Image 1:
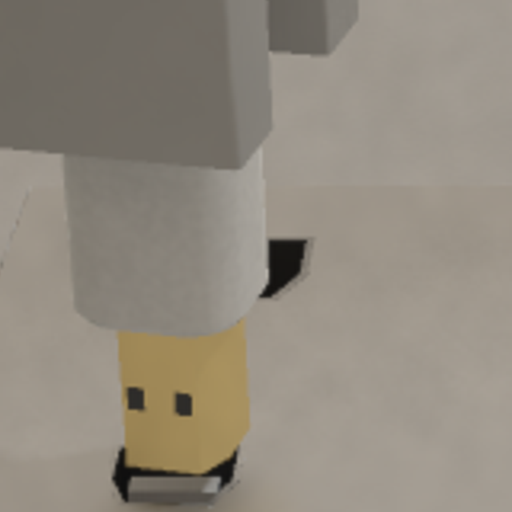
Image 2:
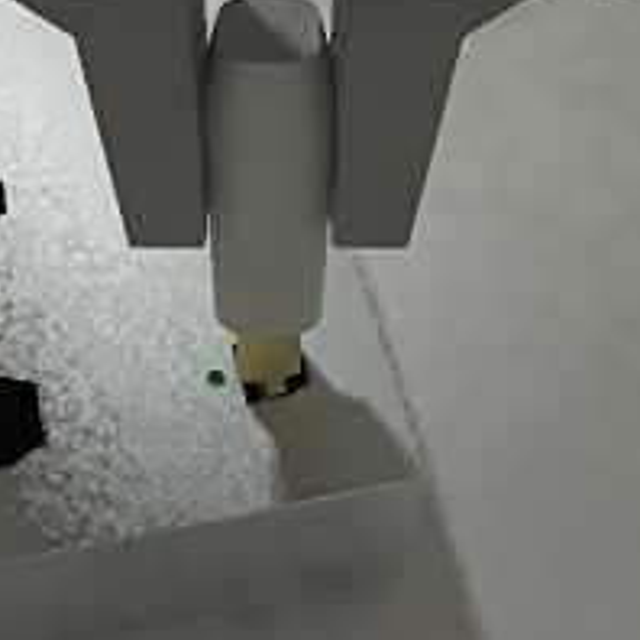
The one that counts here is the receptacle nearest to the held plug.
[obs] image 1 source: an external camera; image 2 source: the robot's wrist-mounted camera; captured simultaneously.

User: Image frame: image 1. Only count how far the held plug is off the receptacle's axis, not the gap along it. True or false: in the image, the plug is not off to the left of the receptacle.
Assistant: True
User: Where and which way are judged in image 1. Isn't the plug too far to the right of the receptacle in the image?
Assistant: Yes
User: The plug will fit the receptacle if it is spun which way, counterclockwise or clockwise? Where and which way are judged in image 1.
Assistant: counterclockwise
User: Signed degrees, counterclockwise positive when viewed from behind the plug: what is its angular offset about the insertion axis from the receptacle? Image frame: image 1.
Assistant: -12.6
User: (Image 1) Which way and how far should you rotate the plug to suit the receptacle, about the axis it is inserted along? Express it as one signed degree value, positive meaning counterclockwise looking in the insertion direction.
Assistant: +12.6°
